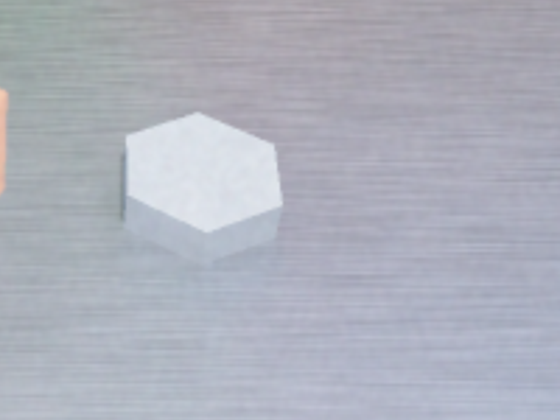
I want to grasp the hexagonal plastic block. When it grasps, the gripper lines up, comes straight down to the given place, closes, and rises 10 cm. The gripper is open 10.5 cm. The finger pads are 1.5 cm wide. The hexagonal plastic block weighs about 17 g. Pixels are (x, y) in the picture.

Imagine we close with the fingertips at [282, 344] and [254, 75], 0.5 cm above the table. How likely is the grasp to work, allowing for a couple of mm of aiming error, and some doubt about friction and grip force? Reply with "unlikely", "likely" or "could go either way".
could go either way
